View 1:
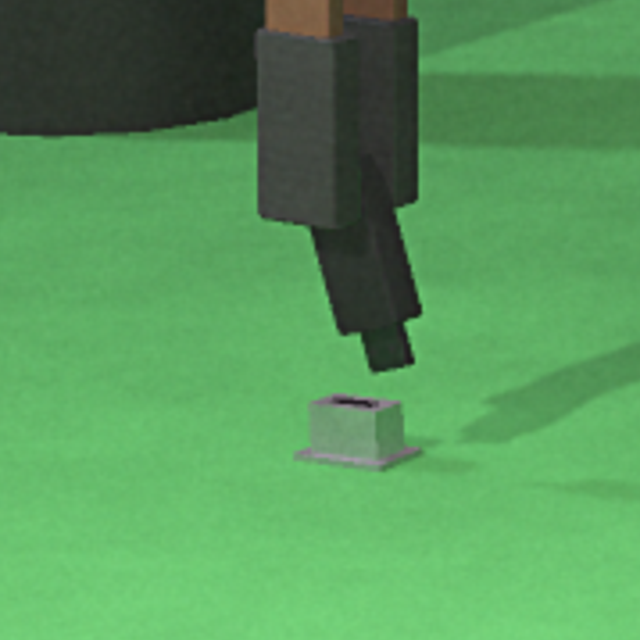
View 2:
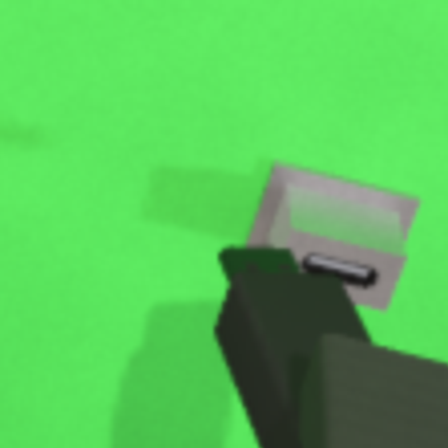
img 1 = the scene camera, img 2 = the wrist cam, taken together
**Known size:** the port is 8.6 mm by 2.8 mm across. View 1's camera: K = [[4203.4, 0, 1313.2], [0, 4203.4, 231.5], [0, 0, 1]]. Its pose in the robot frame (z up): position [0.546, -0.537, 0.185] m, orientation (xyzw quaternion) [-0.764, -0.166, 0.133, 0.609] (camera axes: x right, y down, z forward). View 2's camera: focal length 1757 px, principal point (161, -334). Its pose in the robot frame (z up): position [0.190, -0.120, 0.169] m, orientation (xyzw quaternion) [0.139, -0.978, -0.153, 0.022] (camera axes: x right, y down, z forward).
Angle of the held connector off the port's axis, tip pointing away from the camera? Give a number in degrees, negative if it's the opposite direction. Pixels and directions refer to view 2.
-6
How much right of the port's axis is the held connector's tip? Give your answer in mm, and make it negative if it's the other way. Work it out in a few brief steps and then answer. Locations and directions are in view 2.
Tip at (255, 255), port at (339, 270)
Gap along the axis ≈ 7.9 mm
Pushed straight in, it lands at (251, 208)
Its miss has a component of 80.5 px left
Scale that way ≈ 9.39 px/mm
Offset = 80.5 / 9.39 = 8.6 mm
=> -8.6
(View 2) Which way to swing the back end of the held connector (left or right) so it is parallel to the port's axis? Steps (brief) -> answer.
Tip at (255, 255)
10 mm back along its center line: (286, 324)
If it were straight, that would be at (260, 320)
The difference has a component of 25.1 px right
At about 10.37 px/mm, that's 25.1 / 10.37 = 2.4 mm
Its back end leans asin(2.4 / 10) = 14° that way, so its tip points left
=> Left
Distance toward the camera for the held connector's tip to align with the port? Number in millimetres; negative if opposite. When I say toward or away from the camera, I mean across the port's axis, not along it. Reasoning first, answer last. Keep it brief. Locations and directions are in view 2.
View 2: tip at (255, 255), port at (339, 270)
View 1: tip at (393, 369), port at (355, 402)
Let g be the gap along the axis, d the offset away from view 2's camera, and s the offset to the right in view 2
s ≈ -8.6 mm
In view 2 it looks -2.6 mm out along the axis: 0.6 g + 0.8 d + 0.03 s = -2.6
In view 1 it looks 4.9 mm out along the axis: 0.97 g + 0.25 d + 0.06 s = 4.9
Solving: g = 7.9 mm, d = -8.8 mm
=> -8.8
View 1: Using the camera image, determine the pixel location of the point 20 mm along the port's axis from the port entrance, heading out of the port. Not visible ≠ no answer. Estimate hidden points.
(348, 280)
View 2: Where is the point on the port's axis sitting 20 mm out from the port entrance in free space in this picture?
(359, 402)
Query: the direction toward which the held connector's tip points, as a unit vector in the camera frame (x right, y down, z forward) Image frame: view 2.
[-0.25, -0.37, 0.90]
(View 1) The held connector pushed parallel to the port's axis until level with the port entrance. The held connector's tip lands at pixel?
(395, 417)
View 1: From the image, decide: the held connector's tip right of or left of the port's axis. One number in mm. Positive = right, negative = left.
6.1
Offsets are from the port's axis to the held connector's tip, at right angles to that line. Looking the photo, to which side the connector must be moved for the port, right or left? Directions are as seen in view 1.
Left
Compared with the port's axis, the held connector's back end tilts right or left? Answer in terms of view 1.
Left
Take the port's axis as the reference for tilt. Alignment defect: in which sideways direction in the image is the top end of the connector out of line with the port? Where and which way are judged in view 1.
Left
